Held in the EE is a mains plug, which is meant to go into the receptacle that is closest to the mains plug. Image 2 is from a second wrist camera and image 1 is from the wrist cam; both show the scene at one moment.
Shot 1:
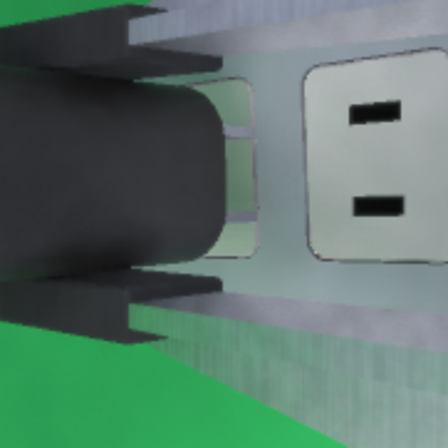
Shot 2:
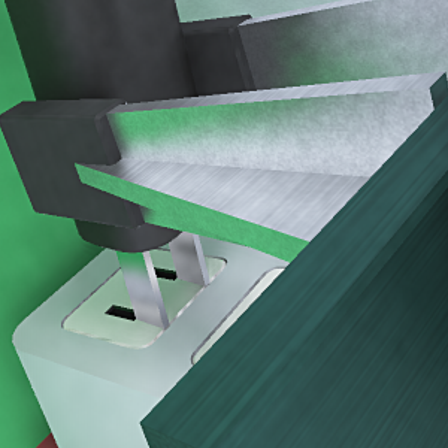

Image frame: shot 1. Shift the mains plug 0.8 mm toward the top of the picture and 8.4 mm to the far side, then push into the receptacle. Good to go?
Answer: No. Tilt the mains plug's back end 5° to the far side, pivoting on its tip. Then make that move, and guide it straight in.
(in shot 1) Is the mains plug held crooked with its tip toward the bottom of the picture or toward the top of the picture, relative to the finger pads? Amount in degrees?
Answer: 0°
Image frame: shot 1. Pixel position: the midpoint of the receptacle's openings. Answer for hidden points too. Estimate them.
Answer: (197, 170)
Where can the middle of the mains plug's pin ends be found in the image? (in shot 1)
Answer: (239, 175)
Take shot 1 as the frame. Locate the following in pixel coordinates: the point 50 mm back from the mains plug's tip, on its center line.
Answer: (12, 173)
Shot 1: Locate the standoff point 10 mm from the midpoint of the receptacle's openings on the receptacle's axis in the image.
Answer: (156, 169)
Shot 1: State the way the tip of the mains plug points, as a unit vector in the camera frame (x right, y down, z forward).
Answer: [0.71, 0.00, 0.70]
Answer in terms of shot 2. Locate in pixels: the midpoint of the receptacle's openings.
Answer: (143, 292)
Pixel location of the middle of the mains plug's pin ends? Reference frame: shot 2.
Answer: (174, 302)
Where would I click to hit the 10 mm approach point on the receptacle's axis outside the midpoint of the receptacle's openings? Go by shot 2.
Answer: (127, 247)
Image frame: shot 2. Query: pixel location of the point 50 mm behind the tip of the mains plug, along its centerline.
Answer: (103, 44)
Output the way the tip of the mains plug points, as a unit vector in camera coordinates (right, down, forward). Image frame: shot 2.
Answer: [0.28, 0.90, 0.35]
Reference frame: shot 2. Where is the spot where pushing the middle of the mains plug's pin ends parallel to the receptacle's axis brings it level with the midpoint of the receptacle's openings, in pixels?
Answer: (174, 303)
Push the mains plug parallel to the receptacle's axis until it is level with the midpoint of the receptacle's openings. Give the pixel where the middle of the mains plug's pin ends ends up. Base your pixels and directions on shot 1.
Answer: (240, 175)
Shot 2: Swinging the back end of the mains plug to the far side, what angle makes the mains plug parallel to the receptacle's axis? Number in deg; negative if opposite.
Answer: 4
